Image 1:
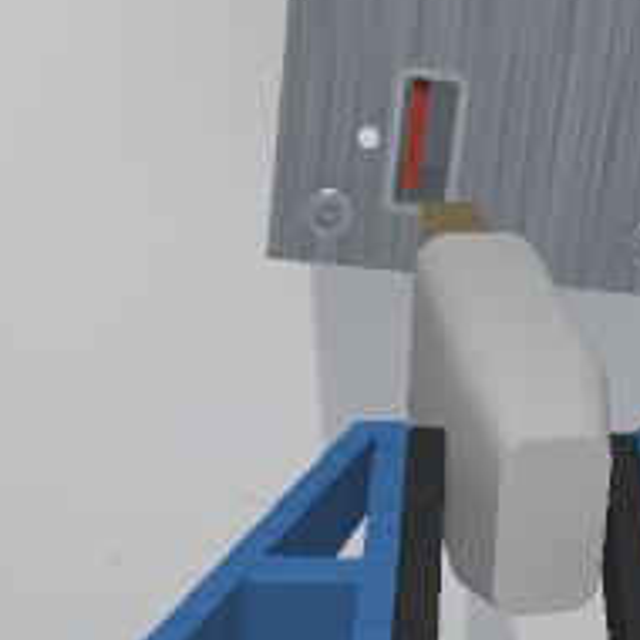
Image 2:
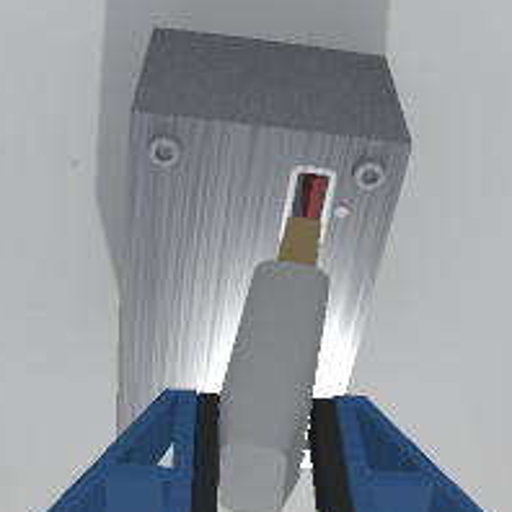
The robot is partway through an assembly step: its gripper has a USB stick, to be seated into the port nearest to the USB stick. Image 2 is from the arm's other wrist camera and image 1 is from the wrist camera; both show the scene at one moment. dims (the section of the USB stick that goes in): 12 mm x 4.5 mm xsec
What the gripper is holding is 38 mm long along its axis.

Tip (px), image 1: (445, 270)
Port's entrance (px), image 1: (425, 142)
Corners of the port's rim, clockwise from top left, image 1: (406, 76), (458, 82), (443, 207), (392, 201)
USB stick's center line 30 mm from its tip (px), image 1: (521, 454)
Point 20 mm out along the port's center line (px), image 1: (418, 215)
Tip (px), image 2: (300, 254)
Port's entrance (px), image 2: (307, 207)
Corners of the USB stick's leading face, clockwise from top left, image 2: (287, 214), (322, 219), (312, 292), (280, 287)
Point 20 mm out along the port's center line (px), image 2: (314, 291)
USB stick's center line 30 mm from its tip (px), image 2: (264, 421)
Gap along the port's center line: 18.7 mm
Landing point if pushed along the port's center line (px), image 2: (295, 178)
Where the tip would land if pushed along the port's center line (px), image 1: (447, 195)
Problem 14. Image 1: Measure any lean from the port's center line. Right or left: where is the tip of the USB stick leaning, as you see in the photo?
left
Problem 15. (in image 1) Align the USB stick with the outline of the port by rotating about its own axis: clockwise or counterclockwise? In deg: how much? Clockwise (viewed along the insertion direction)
Clockwise, 4°
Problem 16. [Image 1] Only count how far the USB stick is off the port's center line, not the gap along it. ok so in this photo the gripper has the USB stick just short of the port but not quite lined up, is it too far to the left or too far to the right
too far to the right
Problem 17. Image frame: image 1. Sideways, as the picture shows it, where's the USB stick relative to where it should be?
Too far right
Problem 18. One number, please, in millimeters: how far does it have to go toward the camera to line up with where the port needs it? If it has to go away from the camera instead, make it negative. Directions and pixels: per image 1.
+5.1 mm
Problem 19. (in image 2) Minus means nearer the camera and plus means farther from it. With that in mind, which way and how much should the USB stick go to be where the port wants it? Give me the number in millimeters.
+5.4 mm
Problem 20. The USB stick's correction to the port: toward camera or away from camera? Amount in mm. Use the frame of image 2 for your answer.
Away from camera, 5.4 mm.
